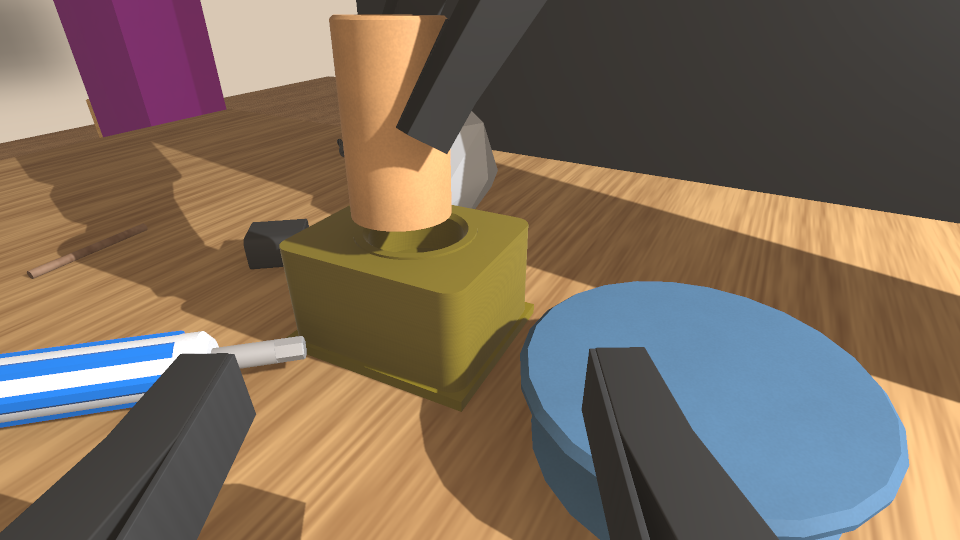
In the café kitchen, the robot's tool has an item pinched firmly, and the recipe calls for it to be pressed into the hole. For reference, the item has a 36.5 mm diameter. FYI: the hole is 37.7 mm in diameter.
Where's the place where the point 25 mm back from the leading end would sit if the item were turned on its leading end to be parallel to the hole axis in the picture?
(396, 145)
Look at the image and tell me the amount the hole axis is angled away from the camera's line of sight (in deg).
65°
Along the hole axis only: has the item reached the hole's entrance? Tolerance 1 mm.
No
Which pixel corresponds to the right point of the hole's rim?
(463, 225)
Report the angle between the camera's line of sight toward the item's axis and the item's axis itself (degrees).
70°
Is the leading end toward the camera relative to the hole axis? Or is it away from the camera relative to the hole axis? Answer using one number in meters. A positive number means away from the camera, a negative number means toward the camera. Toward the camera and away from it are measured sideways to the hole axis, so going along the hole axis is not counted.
-0.010
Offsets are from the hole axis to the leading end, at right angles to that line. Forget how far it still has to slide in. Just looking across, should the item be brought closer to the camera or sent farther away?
farther away
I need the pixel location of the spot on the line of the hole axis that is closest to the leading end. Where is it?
(414, 202)
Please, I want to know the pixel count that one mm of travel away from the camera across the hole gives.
1.1
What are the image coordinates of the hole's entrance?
(416, 228)
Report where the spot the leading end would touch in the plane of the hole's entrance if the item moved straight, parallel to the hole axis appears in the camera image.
(404, 240)
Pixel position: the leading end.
(402, 212)
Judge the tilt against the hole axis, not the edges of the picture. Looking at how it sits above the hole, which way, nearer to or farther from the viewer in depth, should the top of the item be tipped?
Toward the viewer
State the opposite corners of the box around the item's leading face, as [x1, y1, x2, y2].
[351, 196, 451, 231]
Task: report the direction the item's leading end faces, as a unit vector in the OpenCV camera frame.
[-0.01, 0.89, 0.45]
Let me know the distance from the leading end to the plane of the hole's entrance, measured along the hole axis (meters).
0.011 m
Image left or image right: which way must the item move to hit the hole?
Image right
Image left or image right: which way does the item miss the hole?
Image left
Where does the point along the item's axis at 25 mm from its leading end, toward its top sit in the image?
(397, 144)
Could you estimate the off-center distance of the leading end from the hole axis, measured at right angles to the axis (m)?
0.011 m
